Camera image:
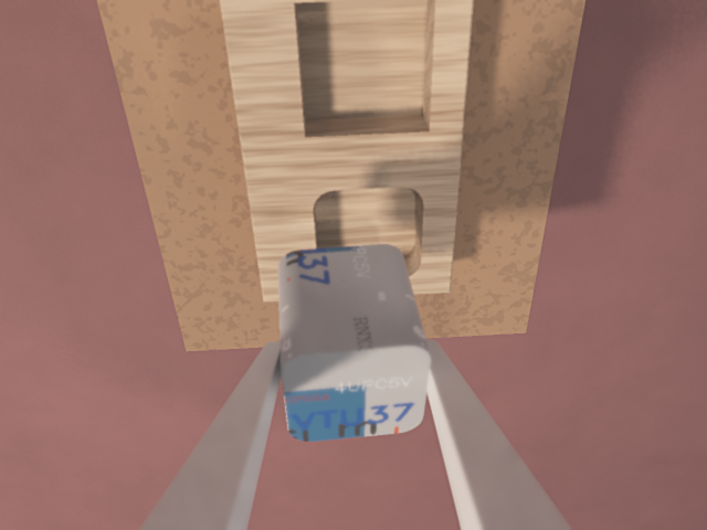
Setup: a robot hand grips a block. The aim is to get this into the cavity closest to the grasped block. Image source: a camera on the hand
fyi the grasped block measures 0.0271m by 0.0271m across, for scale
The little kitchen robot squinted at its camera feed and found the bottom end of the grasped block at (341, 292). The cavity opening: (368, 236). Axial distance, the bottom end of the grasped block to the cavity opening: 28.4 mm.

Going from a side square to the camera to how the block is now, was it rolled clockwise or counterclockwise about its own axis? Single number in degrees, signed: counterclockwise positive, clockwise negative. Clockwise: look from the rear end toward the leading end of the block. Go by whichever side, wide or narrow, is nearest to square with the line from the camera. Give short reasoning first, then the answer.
Across its leading end, its midline runs from (281, 297) to (401, 288)
Square to the camera, that would run from (281, 301) to (401, 284)
So it's rolled about 5° clockwise
Answer: -5
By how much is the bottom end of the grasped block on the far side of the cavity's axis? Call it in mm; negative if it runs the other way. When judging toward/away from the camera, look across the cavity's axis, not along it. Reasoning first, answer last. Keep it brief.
Leading end at (341, 292), cavity at (368, 236)
Gap along the axis ≈ 28.4 mm
Pushed straight in, it lands at (338, 228)
Its miss has a component of 11.5 px to the near side
Scale that way ≈ 3.22 px/mm
Offset = 11.5 / 3.22 = 3.6 mm
Answer: -3.6
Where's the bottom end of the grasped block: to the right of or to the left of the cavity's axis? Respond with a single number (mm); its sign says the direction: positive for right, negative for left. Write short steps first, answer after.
Leading end at (341, 292), cavity at (368, 236)
Gap along the axis ≈ 28.4 mm
Pushed straight in, it lands at (338, 228)
Its miss has a component of 29.8 px left
Scale that way ≈ 3.77 px/mm
Offset = 29.8 / 3.77 = 7.9 mm
Answer: -7.9
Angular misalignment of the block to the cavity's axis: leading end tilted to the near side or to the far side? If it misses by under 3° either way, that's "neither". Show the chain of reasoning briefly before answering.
If it were straight, the block would be seen about 37° from end-on
It's seen about 44° from end-on
Its rear end leans 44 - 37 = 7° to the far side, so its leading end points to the near side
Answer: Near side
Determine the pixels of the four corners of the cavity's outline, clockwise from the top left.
(311, 191), (424, 186), (420, 277), (318, 282)
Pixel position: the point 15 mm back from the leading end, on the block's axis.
(349, 343)
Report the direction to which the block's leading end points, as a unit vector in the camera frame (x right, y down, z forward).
[-0.12, -0.66, 0.75]
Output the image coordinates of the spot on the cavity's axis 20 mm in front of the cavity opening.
(374, 280)
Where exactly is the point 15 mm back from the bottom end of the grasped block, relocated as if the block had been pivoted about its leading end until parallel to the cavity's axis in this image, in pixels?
(343, 337)
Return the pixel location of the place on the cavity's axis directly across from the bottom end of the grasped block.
(377, 302)
